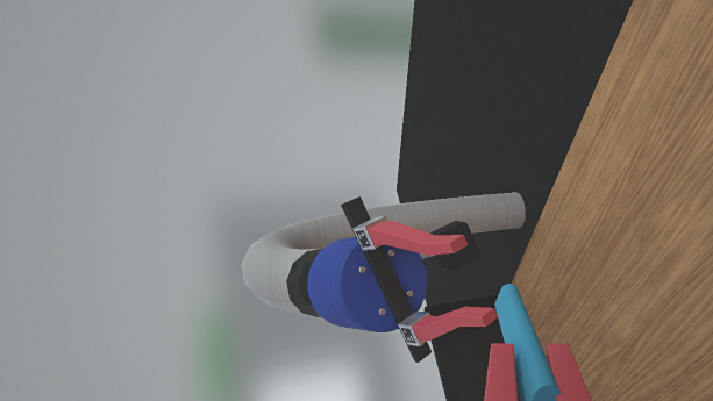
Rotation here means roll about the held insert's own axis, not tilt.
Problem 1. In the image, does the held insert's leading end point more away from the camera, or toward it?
away
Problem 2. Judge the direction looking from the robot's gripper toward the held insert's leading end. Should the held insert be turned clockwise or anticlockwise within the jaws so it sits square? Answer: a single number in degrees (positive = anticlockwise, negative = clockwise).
22
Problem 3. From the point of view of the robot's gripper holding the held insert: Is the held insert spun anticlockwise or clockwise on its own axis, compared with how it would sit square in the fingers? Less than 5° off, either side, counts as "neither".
clockwise
